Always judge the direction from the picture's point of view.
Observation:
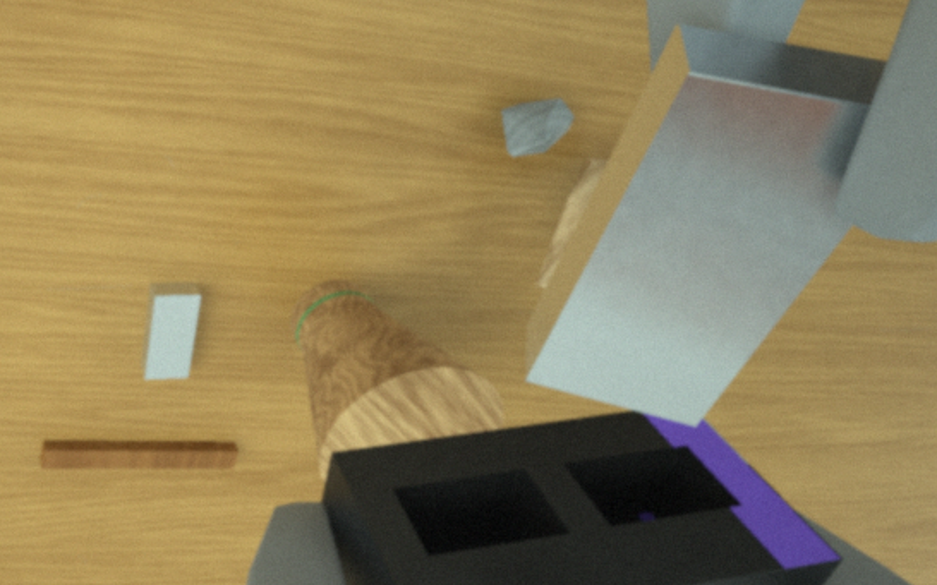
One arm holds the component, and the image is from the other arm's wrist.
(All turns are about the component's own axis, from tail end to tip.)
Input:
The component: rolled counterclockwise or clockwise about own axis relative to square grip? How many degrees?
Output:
Clockwise, 30°
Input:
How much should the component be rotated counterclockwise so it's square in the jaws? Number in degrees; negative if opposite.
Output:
30
